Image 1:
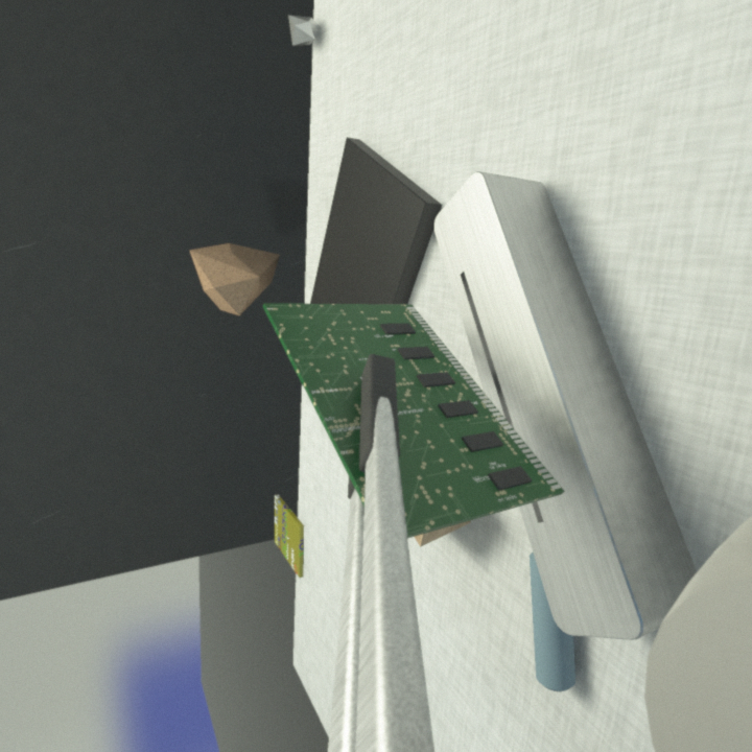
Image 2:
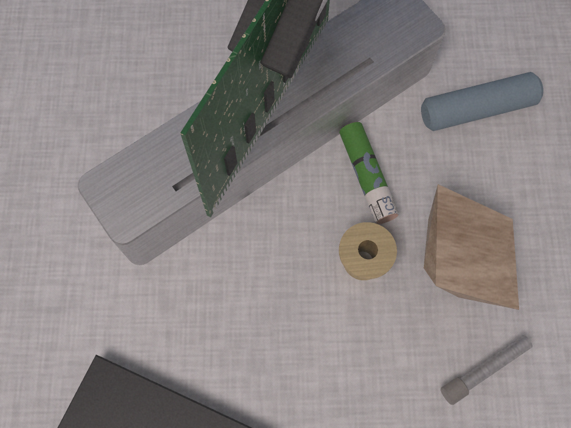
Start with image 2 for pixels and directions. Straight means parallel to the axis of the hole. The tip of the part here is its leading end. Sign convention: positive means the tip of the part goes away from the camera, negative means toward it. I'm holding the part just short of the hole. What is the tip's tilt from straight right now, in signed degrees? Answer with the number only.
-2.6

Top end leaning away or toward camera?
away

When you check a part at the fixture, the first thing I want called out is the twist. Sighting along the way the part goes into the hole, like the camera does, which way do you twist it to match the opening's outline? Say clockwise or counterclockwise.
clockwise

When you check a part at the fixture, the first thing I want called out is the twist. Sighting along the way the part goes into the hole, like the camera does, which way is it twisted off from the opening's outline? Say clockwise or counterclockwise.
counterclockwise

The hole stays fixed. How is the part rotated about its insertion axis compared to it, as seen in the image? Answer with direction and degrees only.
counterclockwise 26.8 degrees

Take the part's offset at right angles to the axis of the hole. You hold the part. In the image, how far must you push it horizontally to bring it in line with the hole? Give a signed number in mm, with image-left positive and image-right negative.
-2 mm

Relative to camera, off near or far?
Near
